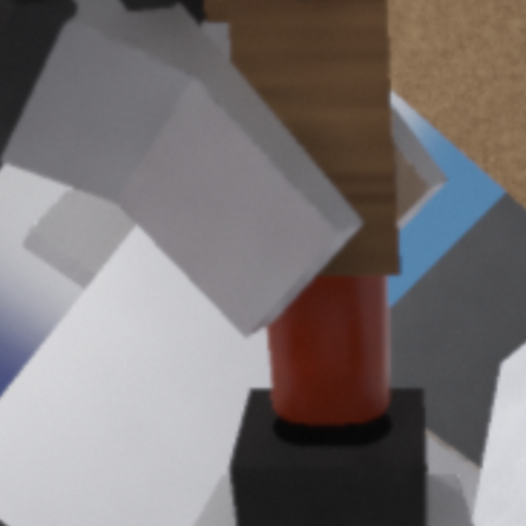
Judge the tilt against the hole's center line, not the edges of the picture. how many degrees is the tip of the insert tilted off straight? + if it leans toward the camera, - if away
+4.1°
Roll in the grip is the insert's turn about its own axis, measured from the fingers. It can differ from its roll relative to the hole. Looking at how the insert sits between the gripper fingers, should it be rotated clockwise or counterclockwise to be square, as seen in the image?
Clockwise
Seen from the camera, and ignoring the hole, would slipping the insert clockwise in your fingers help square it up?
Yes
